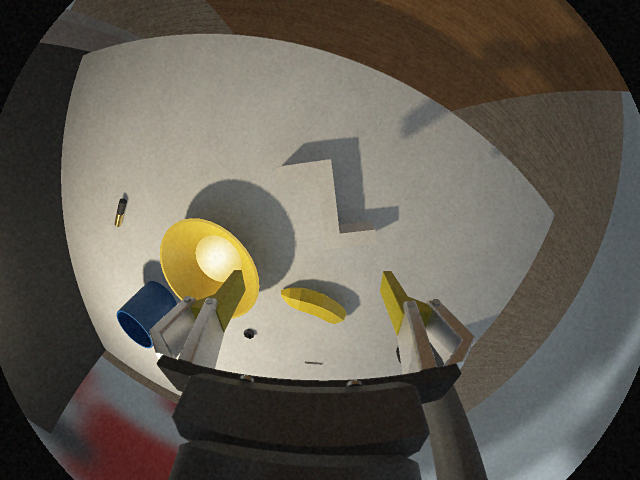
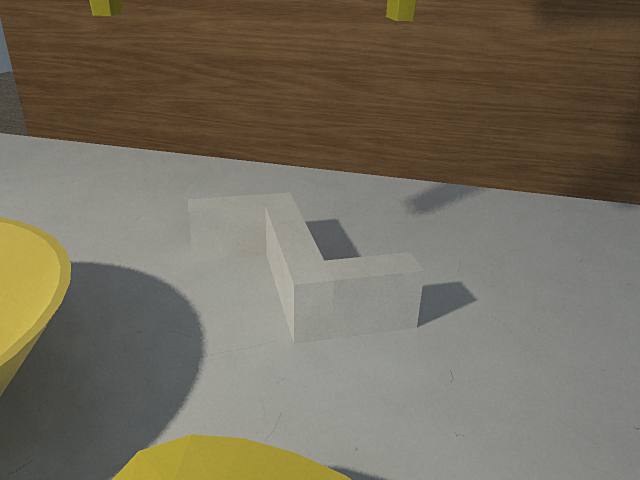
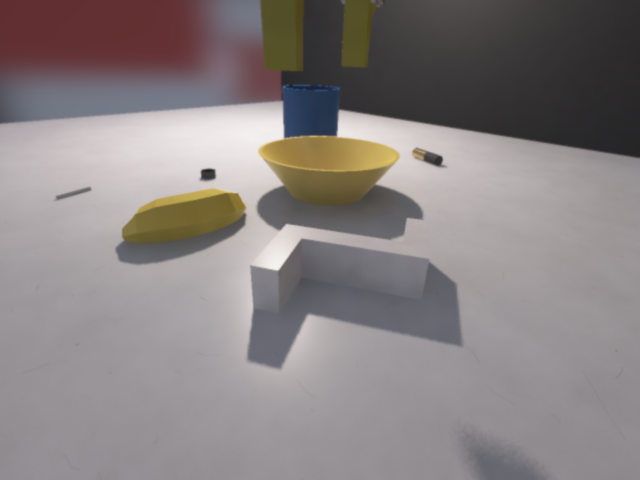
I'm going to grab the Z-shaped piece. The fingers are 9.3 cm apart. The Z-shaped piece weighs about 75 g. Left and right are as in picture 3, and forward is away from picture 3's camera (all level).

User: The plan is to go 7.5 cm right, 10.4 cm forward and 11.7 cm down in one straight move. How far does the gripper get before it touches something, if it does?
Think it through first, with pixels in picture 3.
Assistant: Path of the gripper's tip: [326, 68] to [396, 200]
Height above the table: 12.6 cm to 0.8 cm
After 12.1 cm, a finger hits the bowl at [397, 161].
Answer: About 12.1 cm
